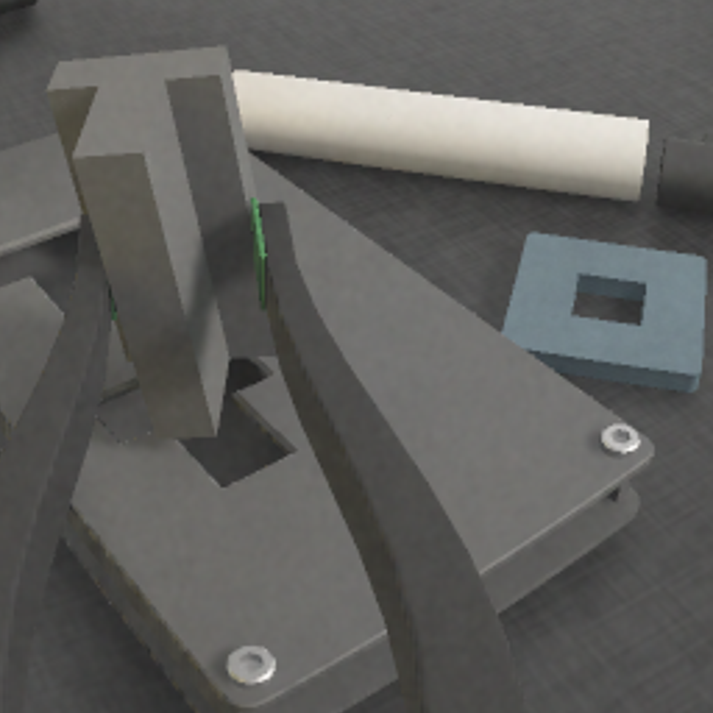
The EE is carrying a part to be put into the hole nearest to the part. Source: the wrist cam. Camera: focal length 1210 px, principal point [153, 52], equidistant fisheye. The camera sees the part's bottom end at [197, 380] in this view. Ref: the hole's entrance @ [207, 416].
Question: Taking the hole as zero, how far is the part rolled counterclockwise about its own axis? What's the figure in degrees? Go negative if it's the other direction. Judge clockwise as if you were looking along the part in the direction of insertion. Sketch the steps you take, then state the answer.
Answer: Across its lower end, its midline runs from [122, 382] to [274, 377]
Matched to the hole, that would run from [130, 418] to [260, 342]
So it's rolled about 40° clockwise
Answer: -40
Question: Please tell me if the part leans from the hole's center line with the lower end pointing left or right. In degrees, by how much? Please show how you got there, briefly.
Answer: Lower end at [197, 380]
50 mm back along its center line: [134, 137]
If it were straight, that would be at [181, 122]
The difference has a component of 47.8 px left
At about 6.87 px/mm, that's 47.8 / 6.87 = 7.0 mm
Its back end leans asin(7.0 / 50) = 8° that way, so its lower end points right
Answer: right, 8 deg
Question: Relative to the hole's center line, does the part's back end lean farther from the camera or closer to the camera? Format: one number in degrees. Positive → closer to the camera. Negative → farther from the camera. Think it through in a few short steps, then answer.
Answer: If it were straight, the part would be seen about 49° from end-on
It's seen about 46° from end-on
Its back end leans 49 - 46 = 3° closer to the camera, so its lower end points farther from the camera
Answer: 3
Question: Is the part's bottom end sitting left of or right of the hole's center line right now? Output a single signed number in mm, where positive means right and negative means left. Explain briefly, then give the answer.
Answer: Lower end at [197, 380], hole at [207, 416]
Gap along the axis ≈ 6.6 mm
Pushed straight in, it lands at [198, 408]
Its miss has a component of 8.1 px left
Scale that way ≈ 5.85 px/mm
Offset = 8.1 / 5.85 = 1.4 mm
Answer: -1.4
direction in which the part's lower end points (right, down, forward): [0.20, 0.86, 0.48]
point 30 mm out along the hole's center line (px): [199, 276]
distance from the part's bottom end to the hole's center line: 2.6 mm
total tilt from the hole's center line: 9 deg
